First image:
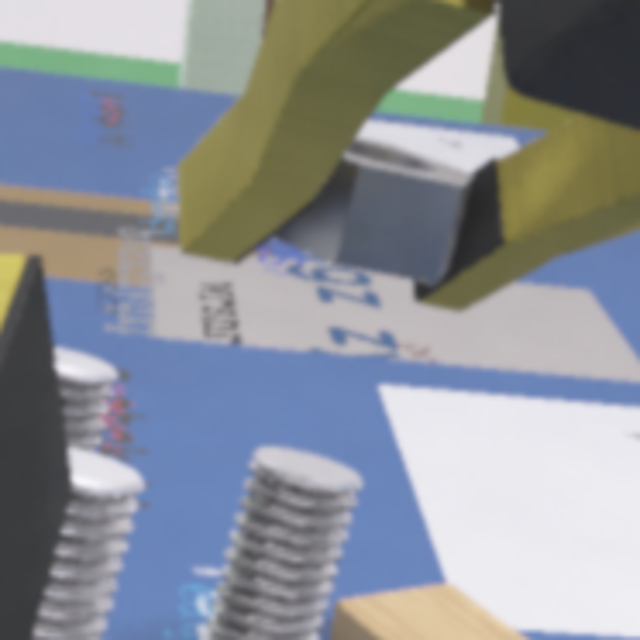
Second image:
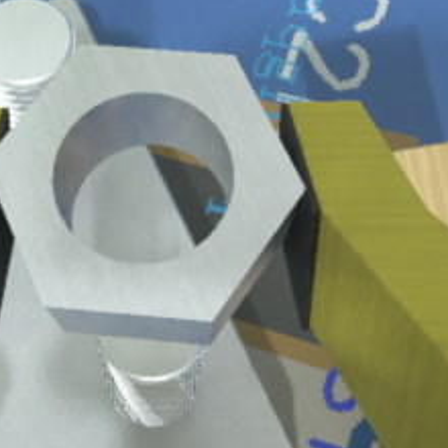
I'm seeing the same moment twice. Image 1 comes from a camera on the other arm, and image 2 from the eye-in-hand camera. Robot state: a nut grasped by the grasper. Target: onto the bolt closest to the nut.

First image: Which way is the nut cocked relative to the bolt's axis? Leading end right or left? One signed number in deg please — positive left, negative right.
-0.6
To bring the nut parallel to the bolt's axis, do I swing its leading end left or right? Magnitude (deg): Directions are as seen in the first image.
0.6 degrees left
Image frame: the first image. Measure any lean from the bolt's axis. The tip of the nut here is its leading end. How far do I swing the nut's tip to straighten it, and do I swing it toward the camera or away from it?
4.5°, toward the camera
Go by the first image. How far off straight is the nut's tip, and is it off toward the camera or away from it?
4.5°, away from the camera
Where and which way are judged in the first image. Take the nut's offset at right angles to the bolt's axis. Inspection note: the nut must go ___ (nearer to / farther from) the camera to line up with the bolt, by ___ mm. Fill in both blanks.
Nearer to, 4.3 mm
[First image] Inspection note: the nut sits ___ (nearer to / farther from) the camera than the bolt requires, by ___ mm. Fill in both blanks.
Farther from, 4.3 mm
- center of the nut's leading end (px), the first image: (351,250)
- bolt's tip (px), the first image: (308,464)
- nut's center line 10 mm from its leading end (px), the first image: (366,193)
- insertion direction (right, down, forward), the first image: [-0.28, 0.94, 0.18]
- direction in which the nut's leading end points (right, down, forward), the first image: [-0.27, 0.93, 0.25]
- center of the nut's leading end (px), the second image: (150,218)
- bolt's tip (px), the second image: (151,323)
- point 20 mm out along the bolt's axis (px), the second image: (151,290)
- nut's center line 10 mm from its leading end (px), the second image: (146,194)
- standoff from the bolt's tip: 36.9 mm
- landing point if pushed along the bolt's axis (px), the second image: (151,294)
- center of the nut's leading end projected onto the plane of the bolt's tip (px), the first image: (295,455)
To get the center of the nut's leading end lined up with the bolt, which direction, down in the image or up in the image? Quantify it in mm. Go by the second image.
5.0 mm down
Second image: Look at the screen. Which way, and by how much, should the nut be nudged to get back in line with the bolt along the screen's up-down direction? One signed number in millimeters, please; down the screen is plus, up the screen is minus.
+5.0 mm
